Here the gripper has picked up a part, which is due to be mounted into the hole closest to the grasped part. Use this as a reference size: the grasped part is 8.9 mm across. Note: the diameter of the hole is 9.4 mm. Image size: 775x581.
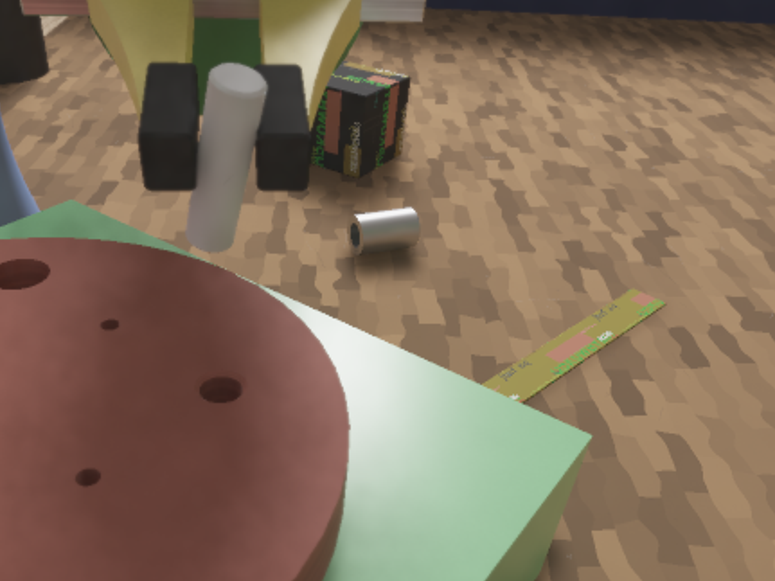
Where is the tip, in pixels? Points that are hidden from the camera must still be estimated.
(209, 238)
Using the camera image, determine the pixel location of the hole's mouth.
(221, 386)
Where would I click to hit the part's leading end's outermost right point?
(230, 240)
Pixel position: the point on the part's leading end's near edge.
(209, 252)
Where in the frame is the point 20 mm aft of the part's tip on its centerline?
(226, 144)
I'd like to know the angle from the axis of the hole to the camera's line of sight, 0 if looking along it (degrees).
51.7
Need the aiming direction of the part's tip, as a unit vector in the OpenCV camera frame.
[-0.24, 0.59, 0.77]
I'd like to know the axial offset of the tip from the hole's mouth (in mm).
34.6
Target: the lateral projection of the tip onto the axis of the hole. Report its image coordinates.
(213, 238)
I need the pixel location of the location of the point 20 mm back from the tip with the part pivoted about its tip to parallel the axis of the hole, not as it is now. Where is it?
(203, 128)
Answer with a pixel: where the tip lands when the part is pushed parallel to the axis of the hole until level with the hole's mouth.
(217, 385)
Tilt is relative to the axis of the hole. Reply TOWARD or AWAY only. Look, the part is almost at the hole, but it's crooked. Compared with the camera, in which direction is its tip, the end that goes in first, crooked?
AWAY
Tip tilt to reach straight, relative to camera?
13.6° toward the camera.
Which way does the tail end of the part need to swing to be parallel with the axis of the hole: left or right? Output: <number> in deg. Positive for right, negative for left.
-10.4
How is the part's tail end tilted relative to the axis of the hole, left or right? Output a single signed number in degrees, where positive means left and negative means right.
-10.4
